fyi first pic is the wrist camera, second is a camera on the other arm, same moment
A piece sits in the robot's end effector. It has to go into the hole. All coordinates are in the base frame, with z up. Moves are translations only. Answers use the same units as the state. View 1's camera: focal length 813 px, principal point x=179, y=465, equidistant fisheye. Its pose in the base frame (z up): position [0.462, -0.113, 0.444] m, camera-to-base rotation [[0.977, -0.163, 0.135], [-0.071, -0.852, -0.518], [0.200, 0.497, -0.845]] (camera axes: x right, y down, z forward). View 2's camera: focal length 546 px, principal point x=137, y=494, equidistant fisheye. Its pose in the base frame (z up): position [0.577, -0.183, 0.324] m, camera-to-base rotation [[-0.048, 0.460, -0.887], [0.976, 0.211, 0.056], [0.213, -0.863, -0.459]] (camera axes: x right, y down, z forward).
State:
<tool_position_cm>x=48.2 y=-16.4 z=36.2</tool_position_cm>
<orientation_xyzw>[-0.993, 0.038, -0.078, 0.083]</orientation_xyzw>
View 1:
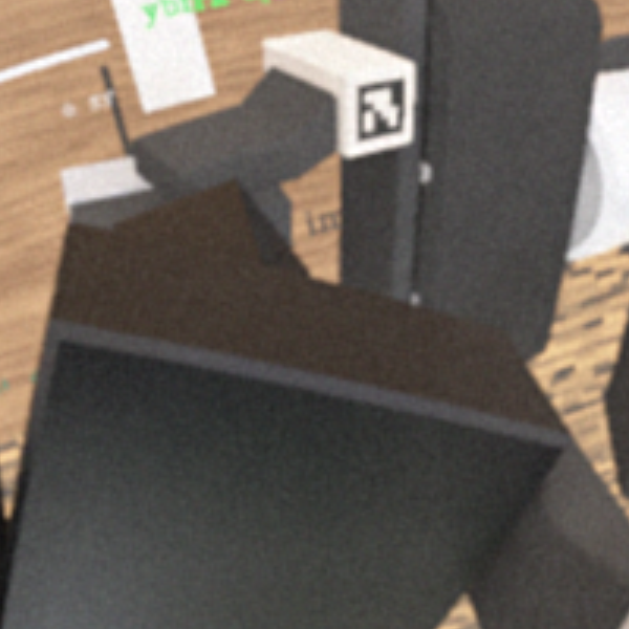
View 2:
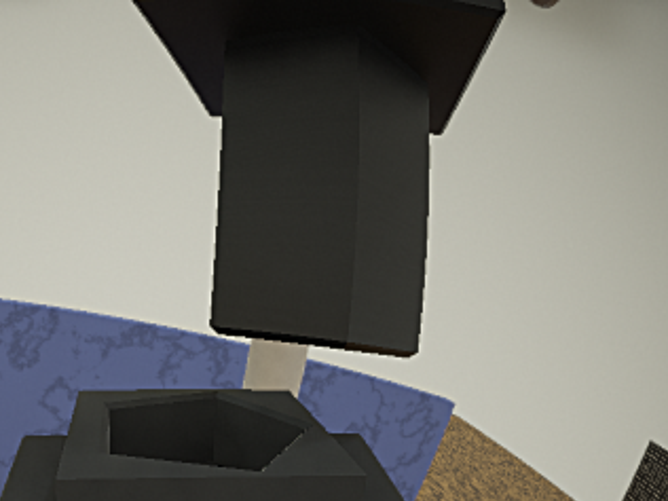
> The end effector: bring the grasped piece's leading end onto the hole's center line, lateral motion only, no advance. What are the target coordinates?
x=48.4 y=-18.1 z=35.8
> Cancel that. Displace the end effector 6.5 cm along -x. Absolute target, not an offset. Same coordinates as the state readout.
x=41.7 y=-16.4 z=36.2
